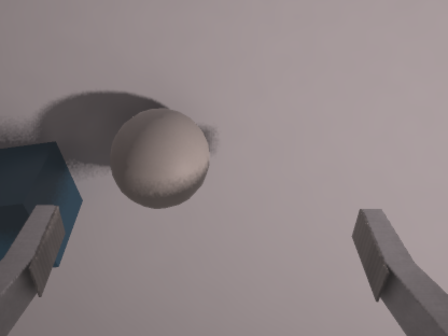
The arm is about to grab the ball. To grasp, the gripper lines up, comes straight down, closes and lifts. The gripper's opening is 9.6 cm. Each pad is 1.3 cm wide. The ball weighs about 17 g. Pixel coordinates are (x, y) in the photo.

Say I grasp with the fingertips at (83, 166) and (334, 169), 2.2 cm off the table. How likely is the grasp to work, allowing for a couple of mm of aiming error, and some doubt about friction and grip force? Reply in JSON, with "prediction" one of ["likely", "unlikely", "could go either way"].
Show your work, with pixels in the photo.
Way in: clear.
The fingers overlap it by 1.6 cm from their tips.
Width at the pads: 3.7 cm
Once gripped, the pads press on it about 10° from head-on.
Weight: about 17 g
Center of mass: (160, 157), 0.2 cm horizontally from the middle of where it's gripped
The pads can hold that.
Answer: {"prediction": "likely"}
